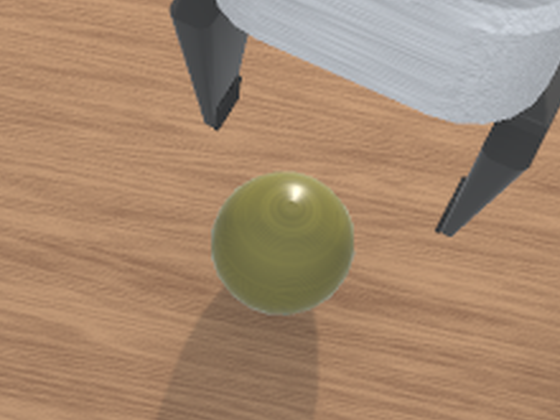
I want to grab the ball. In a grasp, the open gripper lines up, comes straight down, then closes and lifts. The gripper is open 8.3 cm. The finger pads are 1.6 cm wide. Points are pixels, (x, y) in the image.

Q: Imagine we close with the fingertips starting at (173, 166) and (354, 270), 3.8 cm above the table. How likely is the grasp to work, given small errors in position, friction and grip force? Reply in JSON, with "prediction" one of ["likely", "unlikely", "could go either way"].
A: {"prediction": "could go either way"}
